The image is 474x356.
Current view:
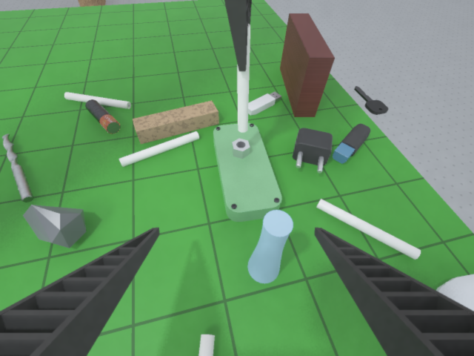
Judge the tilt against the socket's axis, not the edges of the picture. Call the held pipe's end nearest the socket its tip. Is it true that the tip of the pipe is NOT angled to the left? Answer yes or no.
yes
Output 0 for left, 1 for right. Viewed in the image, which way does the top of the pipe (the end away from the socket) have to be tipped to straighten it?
1
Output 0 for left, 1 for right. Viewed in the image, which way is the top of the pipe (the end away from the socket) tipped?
0
